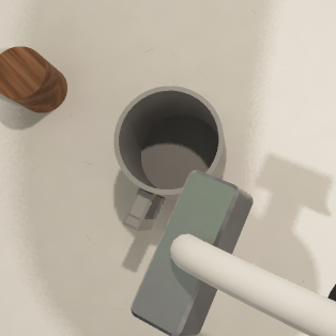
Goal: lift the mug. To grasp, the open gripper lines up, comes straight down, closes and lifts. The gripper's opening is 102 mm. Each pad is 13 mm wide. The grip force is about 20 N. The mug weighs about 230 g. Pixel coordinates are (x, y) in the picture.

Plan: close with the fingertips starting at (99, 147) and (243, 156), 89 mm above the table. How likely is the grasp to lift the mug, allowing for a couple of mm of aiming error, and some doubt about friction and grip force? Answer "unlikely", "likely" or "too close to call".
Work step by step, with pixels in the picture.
Way in: clear.
The fingers overlap it by 9 mm from their tips.
Width at the pads: 75 mm
Once gripped, the pads press on it head-on.
Weight: about 230 g
Center of mass: (173, 156), 3 mm horizontally from the middle of where it's gripped
The pads can hold that.
Answer: likely
